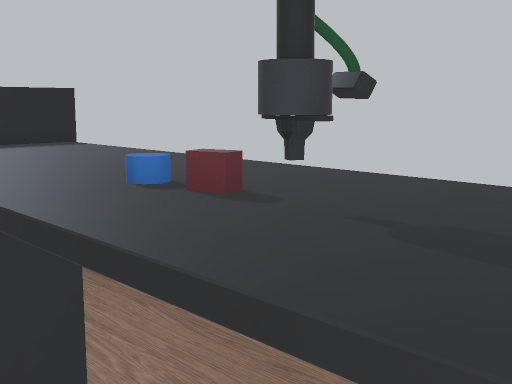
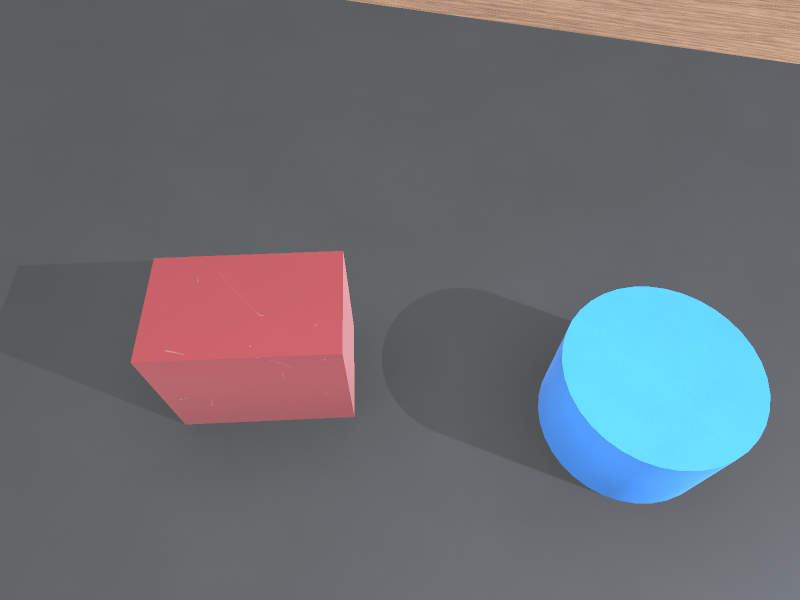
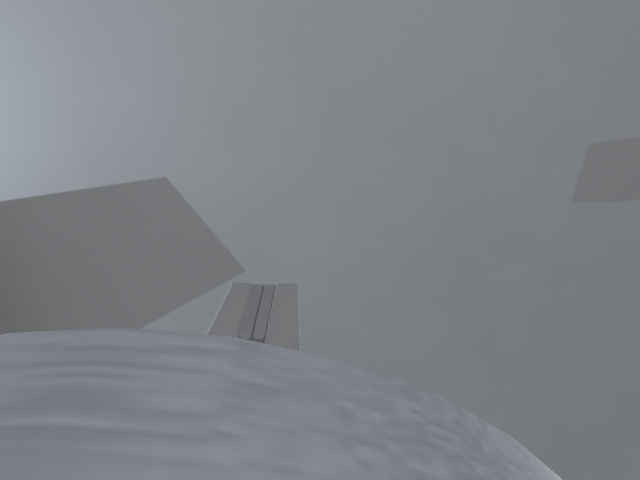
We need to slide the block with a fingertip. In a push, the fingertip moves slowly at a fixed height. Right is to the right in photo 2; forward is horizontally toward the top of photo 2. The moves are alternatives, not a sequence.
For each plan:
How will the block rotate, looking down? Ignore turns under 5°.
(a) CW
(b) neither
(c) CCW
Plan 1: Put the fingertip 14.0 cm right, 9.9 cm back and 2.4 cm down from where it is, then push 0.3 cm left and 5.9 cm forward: a
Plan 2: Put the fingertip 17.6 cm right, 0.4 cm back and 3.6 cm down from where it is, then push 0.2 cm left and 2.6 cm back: a
